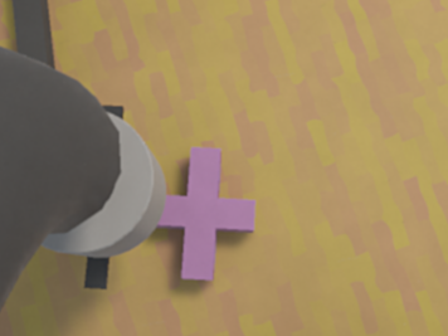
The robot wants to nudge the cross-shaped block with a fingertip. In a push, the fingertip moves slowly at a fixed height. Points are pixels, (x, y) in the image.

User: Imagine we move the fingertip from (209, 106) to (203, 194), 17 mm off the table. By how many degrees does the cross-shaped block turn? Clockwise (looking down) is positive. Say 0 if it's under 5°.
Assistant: 0

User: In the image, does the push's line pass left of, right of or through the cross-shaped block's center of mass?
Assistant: Through it

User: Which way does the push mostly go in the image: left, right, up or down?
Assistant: down
